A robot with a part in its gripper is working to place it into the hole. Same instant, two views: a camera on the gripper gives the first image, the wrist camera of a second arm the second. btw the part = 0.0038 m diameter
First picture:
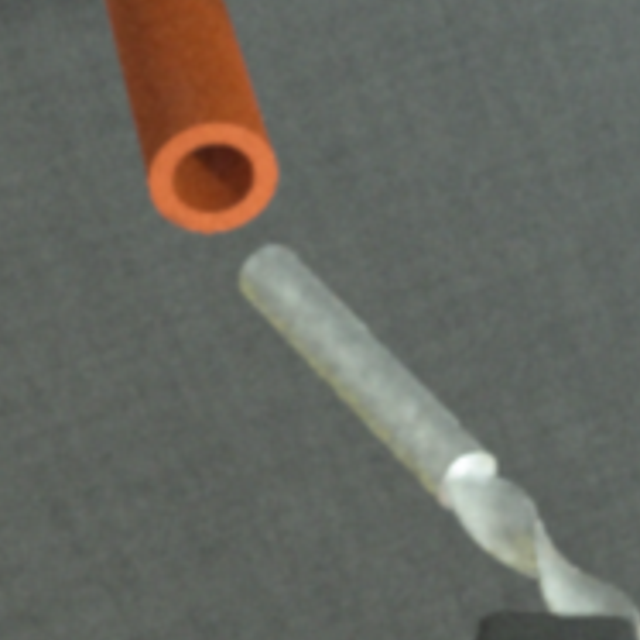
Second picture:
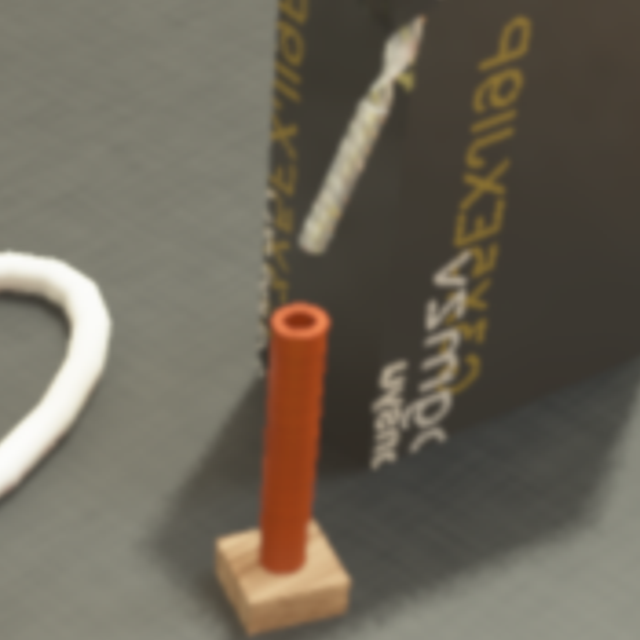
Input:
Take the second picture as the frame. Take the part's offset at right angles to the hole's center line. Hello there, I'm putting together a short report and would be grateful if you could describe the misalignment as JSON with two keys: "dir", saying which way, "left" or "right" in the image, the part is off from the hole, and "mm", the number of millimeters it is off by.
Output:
{"dir": "right", "mm": 0.7}
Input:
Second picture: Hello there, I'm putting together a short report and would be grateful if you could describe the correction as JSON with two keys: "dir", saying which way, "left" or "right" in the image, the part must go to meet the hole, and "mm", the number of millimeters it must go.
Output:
{"dir": "left", "mm": 0.7}
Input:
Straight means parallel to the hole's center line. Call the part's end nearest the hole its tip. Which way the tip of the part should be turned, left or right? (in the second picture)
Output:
It should be turned to the right.
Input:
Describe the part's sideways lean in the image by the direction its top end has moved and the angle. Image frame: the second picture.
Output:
Right, 19°
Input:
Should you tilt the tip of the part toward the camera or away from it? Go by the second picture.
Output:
away
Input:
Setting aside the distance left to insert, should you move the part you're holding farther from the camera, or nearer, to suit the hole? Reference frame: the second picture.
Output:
Nearer
